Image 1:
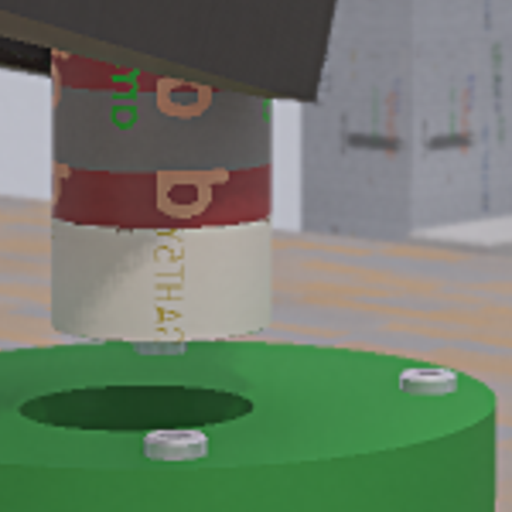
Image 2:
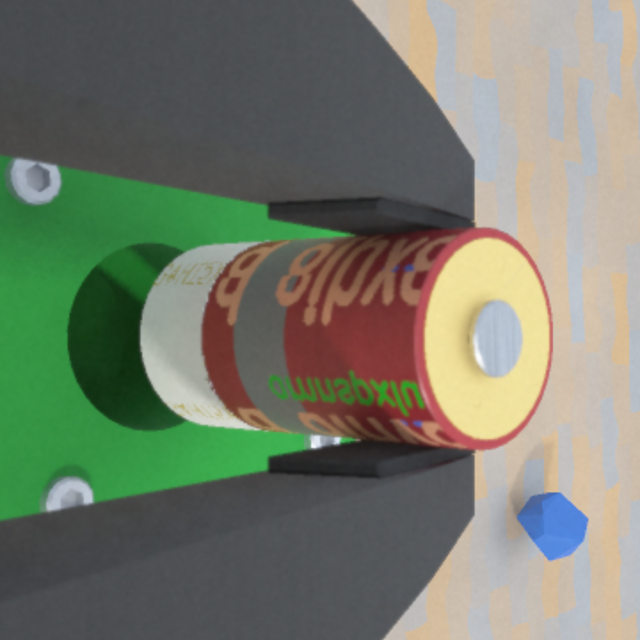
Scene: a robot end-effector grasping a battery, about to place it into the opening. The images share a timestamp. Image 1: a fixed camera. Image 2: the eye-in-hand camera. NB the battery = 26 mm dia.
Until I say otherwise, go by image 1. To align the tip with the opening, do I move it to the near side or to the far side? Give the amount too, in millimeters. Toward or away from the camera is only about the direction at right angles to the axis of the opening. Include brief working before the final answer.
Image 1: tip at (161, 325), opening at (136, 407)
Image 2: tip at (218, 335), opening at (155, 336)
Let g be the gap along the axis, d the offset away from image 1's camera, and s the offset to the right in image 1
s ≈ 2.8 mm
In image 1 it looks 9.6 mm out along the axis: 0.98 g + 0.19 d = 9.6
In image 2 it looks -0.3 mm across the axis (down is positive): -0.75 d + 0.66 s = -0.3
Solving: g = 9.2 mm, d = 2.9 mm
So: 2.9 mm to the near side
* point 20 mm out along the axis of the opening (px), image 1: (137, 238)
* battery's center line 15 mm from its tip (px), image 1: (162, 199)
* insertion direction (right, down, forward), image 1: [-0.01, 1.00, 0.07]
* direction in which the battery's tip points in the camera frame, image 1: [-0.02, 1.00, 0.07]
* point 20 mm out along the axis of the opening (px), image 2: (244, 337)
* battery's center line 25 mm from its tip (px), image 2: (340, 336)
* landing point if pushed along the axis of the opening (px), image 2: (179, 335)
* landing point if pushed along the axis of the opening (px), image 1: (161, 402)
